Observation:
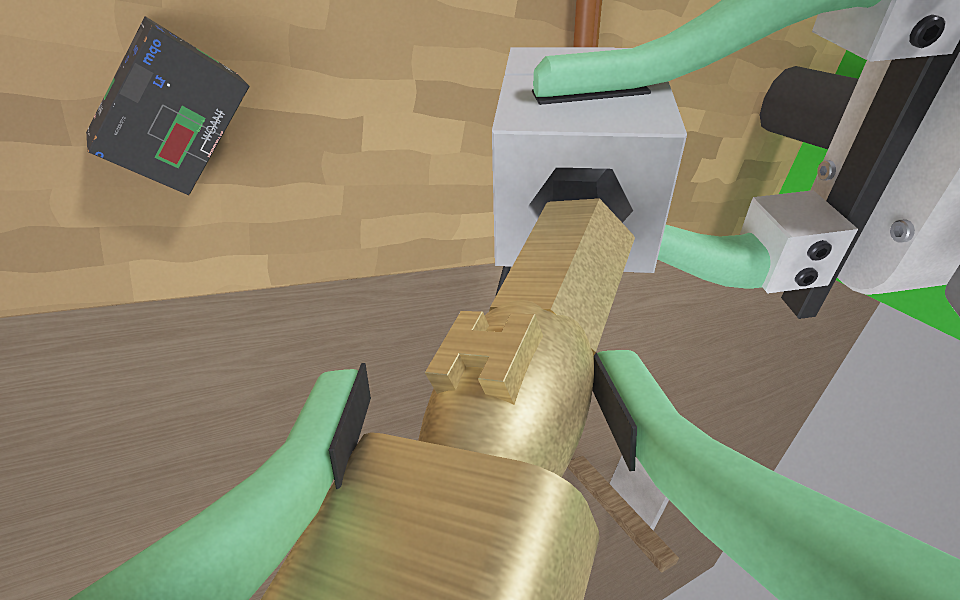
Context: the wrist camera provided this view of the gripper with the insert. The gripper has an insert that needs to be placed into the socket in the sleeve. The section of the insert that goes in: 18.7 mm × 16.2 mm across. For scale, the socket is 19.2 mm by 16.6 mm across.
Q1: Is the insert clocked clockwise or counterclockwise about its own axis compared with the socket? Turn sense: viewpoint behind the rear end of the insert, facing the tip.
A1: Counterclockwise
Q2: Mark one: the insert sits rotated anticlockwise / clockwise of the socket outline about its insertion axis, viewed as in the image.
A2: anticlockwise
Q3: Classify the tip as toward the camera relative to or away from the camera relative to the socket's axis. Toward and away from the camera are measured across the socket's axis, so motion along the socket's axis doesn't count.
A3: Away
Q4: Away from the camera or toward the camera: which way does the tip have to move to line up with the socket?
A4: Toward
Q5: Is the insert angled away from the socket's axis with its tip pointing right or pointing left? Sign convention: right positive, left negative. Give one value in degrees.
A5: 16
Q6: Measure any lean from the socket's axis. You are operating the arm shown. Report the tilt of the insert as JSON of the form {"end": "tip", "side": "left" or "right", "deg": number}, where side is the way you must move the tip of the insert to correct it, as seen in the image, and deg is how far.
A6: {"end": "tip", "side": "left", "deg": 16}
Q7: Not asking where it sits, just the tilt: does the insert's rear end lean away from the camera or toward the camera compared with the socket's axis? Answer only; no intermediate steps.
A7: Away
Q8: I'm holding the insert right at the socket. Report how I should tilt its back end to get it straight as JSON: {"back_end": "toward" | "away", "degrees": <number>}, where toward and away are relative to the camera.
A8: {"back_end": "toward", "degrees": 2}
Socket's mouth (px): (579,208)
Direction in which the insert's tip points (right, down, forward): [0.38, -0.69, 0.62]
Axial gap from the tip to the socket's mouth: 5 mm
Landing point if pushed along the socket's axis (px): (583,220)
